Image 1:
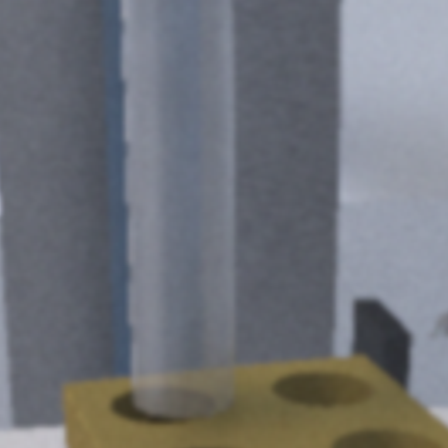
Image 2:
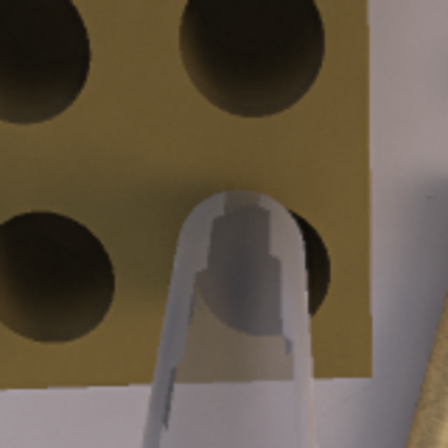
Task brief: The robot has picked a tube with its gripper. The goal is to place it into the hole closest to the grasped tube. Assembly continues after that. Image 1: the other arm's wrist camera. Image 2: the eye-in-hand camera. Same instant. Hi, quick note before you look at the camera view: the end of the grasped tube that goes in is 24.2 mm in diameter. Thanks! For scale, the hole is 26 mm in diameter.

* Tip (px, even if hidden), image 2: [241, 252]
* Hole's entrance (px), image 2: [263, 272]
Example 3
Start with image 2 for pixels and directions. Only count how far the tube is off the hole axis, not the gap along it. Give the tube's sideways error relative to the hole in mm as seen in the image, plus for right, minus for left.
-4 mm
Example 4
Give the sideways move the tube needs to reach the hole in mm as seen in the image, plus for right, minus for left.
+4 mm
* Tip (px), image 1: [183, 403]
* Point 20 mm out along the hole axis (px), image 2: [263, 307]
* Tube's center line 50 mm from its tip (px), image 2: [235, 347]
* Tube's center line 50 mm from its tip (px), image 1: [181, 201]
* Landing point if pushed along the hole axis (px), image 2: [241, 249]
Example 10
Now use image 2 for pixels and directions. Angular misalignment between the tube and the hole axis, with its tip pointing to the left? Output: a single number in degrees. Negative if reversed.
0
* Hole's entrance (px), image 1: [163, 404]
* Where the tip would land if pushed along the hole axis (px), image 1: [183, 409]
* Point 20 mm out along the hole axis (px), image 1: [161, 327]
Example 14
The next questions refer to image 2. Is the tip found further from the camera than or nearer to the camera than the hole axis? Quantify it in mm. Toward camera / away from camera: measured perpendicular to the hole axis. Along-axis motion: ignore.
Nearer, 4 mm
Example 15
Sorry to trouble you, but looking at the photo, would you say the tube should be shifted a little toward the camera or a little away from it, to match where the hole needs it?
away
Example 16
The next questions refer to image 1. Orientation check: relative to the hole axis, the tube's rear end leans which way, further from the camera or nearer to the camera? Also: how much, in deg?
0°
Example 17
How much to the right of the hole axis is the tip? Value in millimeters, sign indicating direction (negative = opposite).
+5
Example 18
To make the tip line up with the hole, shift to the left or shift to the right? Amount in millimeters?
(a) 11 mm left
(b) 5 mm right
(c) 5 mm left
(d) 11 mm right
c
